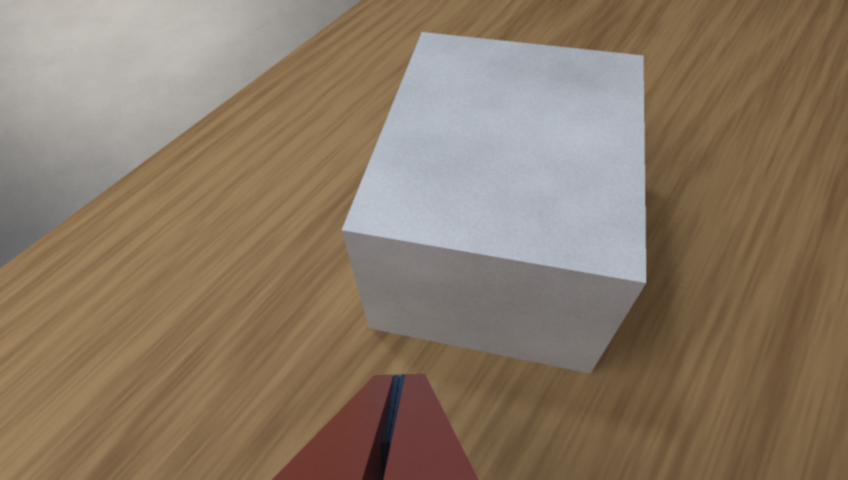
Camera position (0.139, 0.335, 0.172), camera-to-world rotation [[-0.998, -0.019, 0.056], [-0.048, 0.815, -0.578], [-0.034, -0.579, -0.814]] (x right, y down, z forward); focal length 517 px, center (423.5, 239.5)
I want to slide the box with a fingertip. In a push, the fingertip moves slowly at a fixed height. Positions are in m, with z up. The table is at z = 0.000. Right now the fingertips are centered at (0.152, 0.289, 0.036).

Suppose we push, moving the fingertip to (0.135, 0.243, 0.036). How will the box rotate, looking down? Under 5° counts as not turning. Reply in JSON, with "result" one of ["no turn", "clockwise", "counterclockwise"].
{"result": "no turn"}

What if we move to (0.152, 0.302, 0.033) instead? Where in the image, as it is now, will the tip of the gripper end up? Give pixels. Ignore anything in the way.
(398, 445)

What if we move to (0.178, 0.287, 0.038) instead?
(303, 378)
